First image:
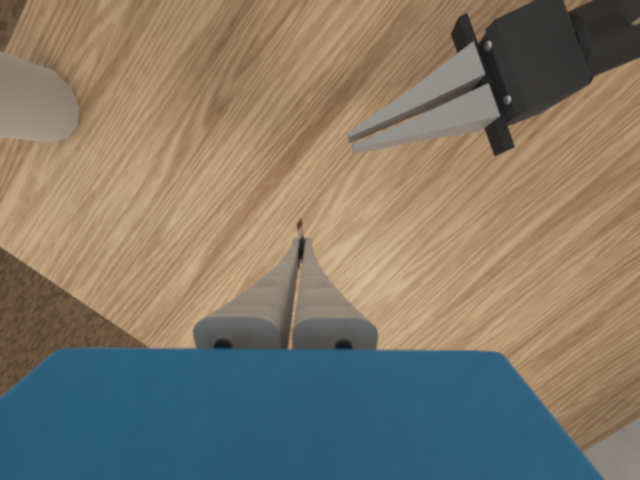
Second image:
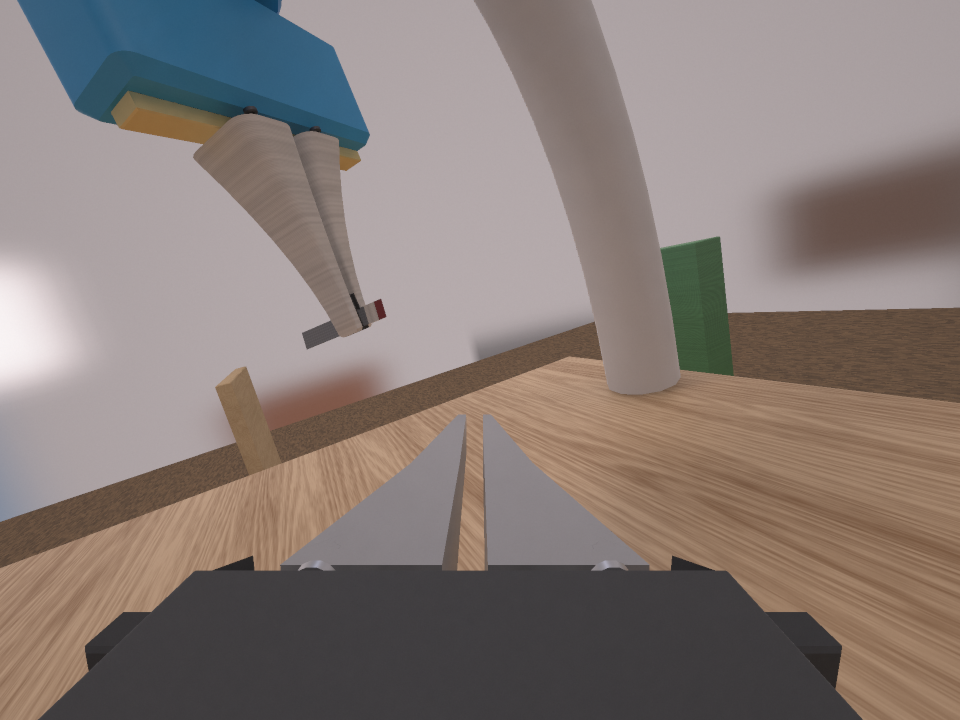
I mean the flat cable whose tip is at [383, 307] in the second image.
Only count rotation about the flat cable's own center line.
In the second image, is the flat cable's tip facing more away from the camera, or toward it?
toward

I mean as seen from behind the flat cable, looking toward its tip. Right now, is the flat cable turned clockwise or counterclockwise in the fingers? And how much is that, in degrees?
13° counterclockwise
